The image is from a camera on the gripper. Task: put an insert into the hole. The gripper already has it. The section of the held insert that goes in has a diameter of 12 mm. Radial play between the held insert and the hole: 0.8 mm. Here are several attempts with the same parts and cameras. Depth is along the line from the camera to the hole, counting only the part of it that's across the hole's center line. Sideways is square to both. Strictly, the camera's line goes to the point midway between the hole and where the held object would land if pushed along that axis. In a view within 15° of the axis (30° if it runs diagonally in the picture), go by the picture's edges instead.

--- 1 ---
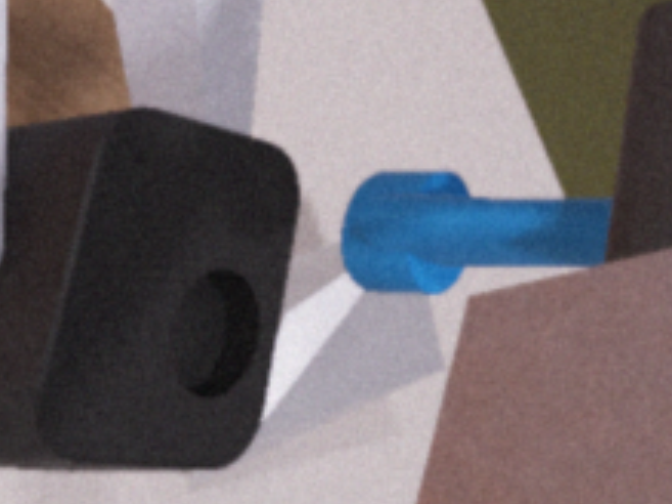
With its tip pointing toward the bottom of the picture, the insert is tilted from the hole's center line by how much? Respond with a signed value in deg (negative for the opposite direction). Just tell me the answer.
-4.7
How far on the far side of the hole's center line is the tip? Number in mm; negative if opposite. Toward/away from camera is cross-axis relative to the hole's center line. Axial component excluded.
-8.4
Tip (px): (375, 230)
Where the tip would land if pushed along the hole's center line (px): (166, 251)
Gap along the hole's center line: 31.4 mm

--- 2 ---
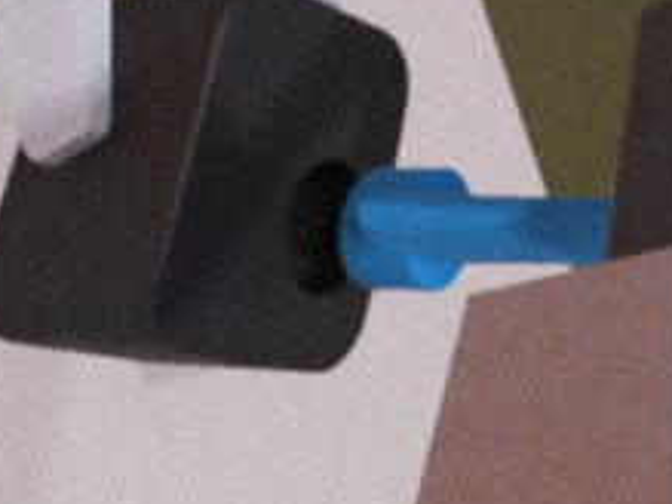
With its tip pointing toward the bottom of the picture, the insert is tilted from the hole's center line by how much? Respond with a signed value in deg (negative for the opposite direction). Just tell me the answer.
-0.3
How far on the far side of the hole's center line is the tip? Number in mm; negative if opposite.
0.0
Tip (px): (373, 227)
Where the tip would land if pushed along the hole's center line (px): (326, 226)
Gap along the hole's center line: 6.4 mm

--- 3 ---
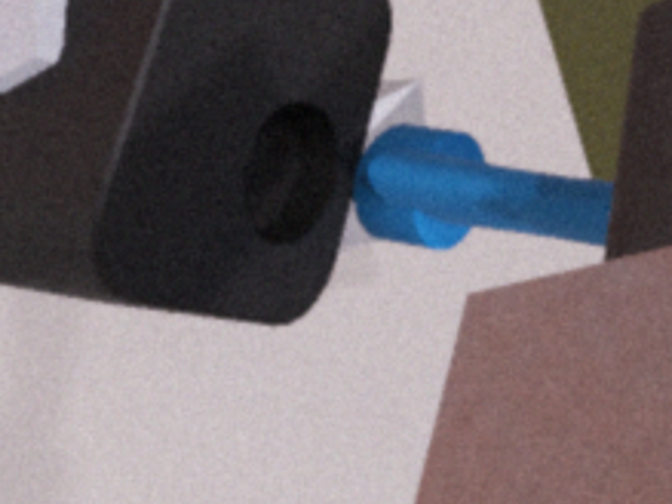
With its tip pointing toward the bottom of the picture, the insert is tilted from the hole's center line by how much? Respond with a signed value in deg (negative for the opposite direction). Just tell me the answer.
-3.3
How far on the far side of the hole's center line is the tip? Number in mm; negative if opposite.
15.0
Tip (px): (390, 180)
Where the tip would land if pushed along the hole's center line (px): (386, 180)
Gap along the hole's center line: 0.5 mm

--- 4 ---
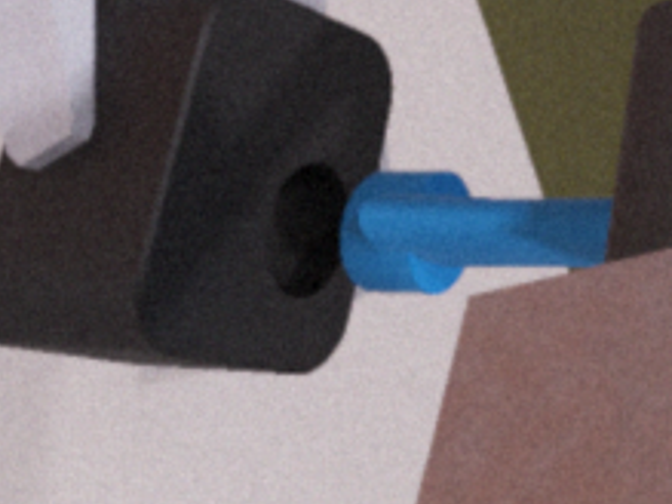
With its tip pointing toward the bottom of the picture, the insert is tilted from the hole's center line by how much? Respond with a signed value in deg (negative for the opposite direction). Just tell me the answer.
0.0
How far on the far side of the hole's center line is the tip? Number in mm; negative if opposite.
0.0
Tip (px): (375, 230)
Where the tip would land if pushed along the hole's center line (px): (309, 229)
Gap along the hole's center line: 8.9 mm

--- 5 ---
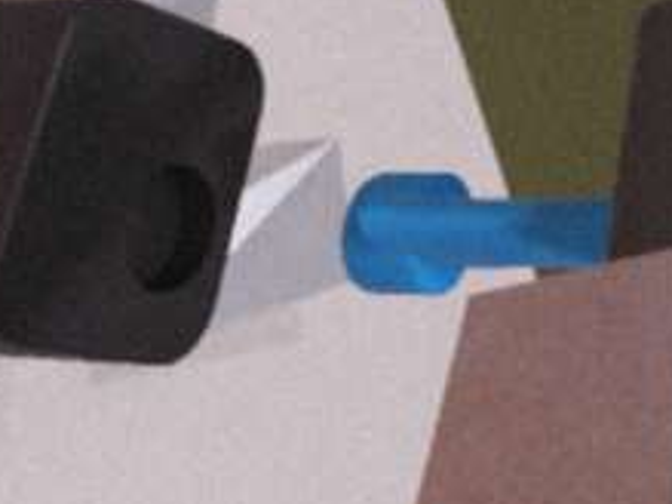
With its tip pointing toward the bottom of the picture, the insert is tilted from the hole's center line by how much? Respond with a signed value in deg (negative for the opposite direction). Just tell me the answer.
0.2
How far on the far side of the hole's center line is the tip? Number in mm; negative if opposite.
-0.1
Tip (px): (375, 232)
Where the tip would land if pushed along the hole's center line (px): (171, 229)
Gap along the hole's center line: 29.0 mm

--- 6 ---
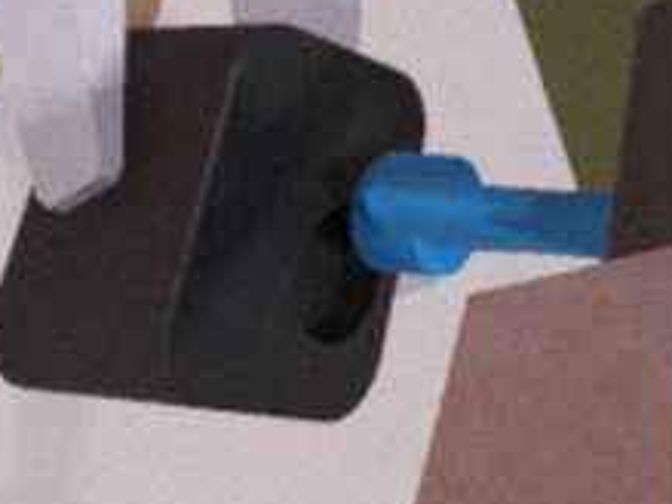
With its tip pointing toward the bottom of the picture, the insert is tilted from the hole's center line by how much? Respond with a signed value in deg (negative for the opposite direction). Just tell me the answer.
-1.6
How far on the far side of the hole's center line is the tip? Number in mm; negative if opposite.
1.4
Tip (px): (386, 210)
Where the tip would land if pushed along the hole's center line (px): (357, 209)
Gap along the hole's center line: 4.0 mm

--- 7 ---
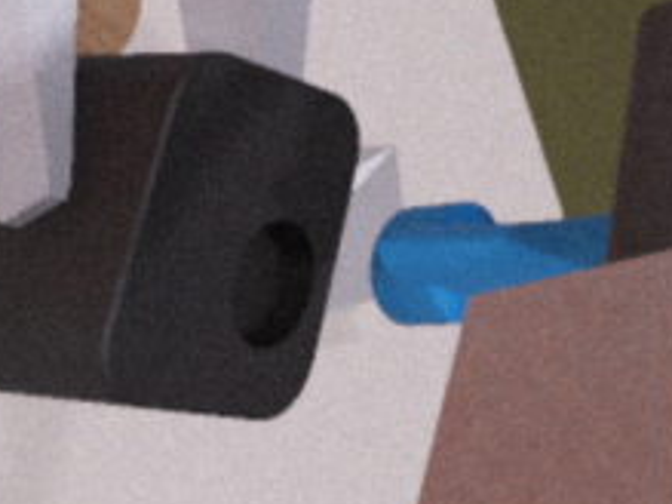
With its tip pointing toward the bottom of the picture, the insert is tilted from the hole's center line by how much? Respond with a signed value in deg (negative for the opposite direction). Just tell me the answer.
4.7
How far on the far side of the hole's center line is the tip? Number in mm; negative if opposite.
-2.7
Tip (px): (407, 265)
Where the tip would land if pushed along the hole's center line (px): (262, 258)
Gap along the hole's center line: 20.9 mm

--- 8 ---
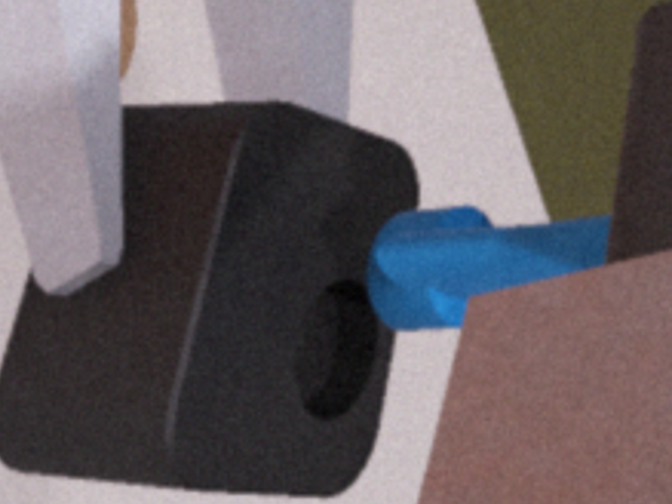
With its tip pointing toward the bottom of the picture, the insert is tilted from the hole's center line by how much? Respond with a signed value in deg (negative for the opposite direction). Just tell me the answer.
4.2
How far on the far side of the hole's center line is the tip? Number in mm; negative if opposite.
0.3
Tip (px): (404, 270)
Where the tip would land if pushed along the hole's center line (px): (350, 269)
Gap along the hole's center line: 7.3 mm
